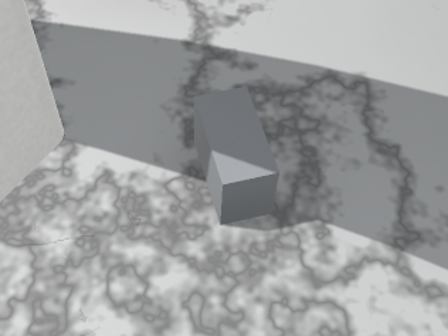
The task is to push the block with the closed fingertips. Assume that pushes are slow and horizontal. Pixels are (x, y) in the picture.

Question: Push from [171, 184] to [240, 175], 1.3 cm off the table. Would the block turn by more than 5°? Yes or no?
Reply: Yes
